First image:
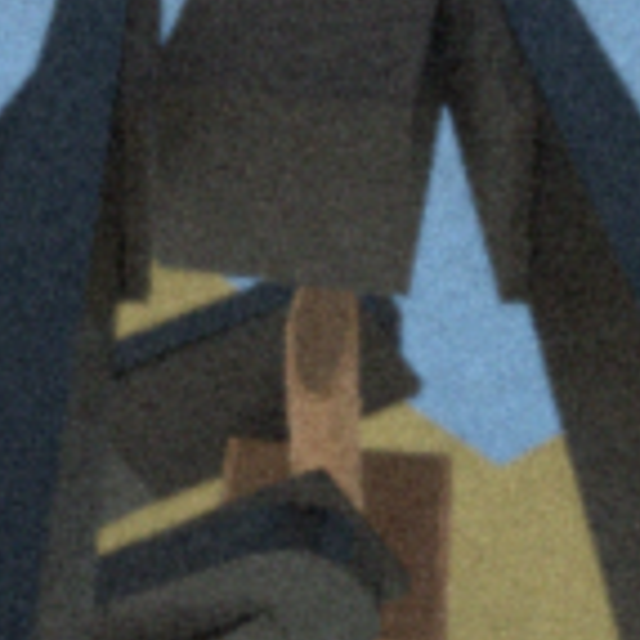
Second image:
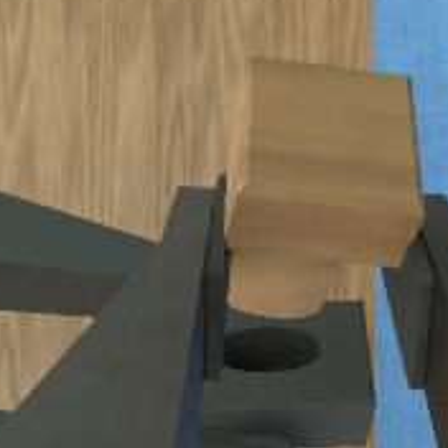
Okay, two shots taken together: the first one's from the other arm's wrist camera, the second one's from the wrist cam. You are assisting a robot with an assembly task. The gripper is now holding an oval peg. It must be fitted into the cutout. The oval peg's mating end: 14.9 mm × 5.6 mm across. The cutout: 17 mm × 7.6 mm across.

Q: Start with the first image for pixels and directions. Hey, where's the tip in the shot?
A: (321, 324)
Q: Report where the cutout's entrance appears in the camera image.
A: (319, 179)
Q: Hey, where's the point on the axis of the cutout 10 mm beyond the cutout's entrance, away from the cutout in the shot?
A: (320, 283)
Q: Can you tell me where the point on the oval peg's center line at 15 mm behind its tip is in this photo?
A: (326, 446)
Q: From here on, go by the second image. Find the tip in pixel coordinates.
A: (270, 302)
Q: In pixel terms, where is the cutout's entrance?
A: (267, 348)
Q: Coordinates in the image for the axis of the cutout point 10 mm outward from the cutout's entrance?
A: (269, 316)
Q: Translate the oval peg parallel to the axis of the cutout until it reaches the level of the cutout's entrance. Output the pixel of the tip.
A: (267, 347)
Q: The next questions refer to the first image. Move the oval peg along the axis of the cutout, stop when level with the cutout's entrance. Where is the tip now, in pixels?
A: (320, 179)
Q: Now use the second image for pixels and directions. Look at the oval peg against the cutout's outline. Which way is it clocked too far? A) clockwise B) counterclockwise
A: A
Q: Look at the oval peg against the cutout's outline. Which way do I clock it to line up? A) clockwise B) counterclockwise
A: B
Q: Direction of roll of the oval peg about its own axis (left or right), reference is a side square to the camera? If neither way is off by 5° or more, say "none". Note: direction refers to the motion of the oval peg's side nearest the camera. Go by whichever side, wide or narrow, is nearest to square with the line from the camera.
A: Right
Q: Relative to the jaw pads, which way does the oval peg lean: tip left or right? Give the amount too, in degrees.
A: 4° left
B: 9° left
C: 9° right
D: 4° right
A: B
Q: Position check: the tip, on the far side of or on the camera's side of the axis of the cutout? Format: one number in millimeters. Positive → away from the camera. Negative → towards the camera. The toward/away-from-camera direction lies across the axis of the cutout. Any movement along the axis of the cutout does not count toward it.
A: 0.0
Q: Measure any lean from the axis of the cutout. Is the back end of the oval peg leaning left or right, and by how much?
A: Right, 8°
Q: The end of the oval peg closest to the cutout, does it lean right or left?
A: It leans left.
